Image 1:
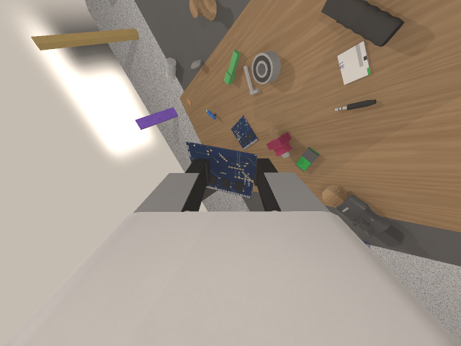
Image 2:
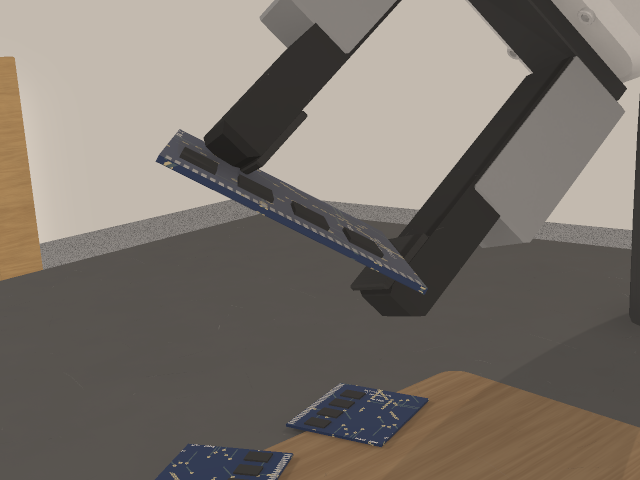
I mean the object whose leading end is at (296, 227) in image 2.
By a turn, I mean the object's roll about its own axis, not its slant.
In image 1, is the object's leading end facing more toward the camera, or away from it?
Away
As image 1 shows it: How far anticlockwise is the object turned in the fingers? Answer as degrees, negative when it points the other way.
-17
